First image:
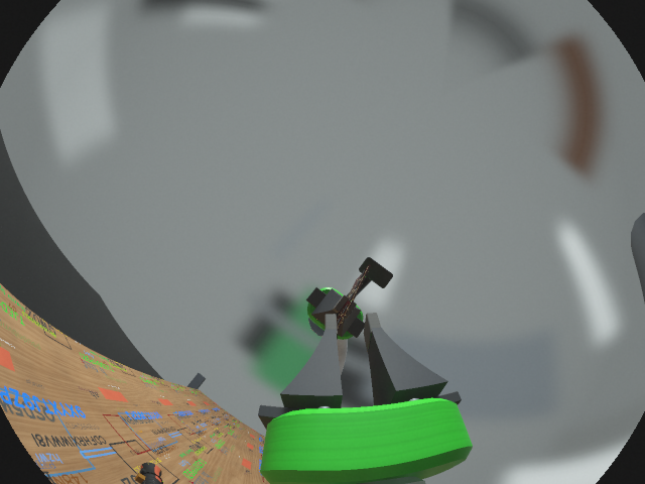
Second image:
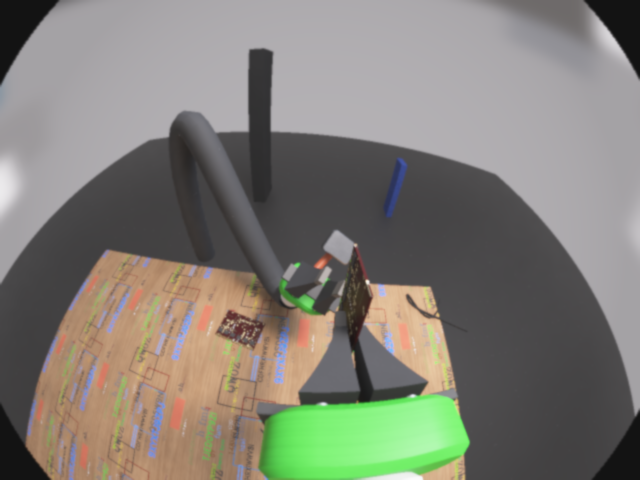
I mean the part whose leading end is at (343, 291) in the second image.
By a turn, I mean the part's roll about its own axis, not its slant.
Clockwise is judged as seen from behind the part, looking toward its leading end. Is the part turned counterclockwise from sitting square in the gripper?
no
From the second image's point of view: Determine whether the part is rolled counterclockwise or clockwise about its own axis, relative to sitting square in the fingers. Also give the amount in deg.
clockwise, 9°
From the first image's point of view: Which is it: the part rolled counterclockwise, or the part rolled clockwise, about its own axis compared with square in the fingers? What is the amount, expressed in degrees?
counterclockwise, 9°
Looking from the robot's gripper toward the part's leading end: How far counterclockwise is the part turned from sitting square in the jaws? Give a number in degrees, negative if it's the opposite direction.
-9
